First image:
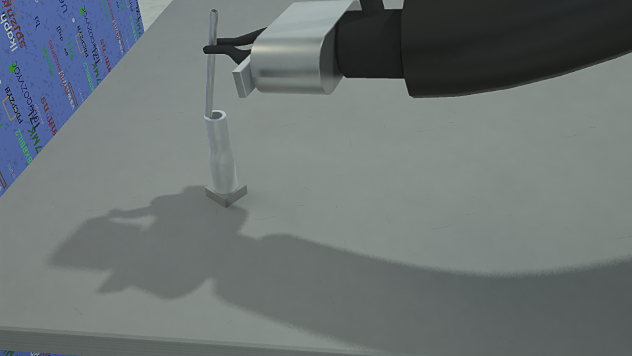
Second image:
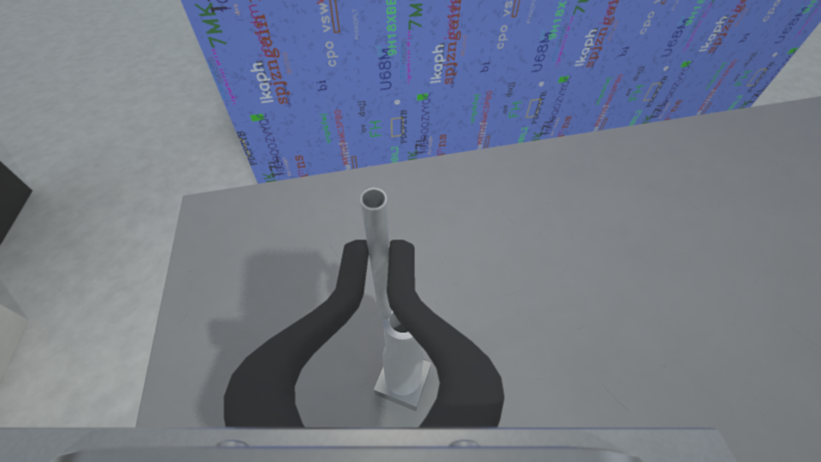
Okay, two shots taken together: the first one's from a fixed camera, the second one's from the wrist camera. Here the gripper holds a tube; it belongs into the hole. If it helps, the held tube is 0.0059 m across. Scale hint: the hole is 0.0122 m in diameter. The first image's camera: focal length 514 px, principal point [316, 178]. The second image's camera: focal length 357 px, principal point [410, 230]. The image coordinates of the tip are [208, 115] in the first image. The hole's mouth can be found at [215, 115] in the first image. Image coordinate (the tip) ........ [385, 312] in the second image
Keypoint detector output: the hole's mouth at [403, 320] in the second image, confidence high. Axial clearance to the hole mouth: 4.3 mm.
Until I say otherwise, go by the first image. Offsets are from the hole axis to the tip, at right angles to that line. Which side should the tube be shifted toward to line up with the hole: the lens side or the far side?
the far side

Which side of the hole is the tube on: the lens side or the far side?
the lens side

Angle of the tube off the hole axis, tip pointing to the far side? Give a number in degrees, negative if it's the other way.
5

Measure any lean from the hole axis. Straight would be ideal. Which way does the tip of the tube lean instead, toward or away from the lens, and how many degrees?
Away from the lens, 5°

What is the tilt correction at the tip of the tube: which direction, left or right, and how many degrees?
Right, 10°

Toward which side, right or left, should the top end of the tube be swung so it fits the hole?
left

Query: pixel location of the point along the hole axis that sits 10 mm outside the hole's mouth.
[213, 105]

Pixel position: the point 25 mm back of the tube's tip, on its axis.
[209, 89]

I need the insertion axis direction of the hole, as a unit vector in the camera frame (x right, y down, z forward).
[0.01, 0.79, 0.62]

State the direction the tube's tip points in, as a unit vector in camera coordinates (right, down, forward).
[-0.18, 0.75, 0.64]

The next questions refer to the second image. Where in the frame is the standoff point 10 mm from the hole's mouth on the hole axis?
[403, 309]

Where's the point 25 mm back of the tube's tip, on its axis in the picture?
[383, 294]

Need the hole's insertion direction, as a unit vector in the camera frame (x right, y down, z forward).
[-0.02, 0.64, 0.77]

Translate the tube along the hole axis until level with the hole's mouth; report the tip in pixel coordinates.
[385, 317]

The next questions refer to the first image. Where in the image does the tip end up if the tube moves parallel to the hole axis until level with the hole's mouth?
[209, 120]
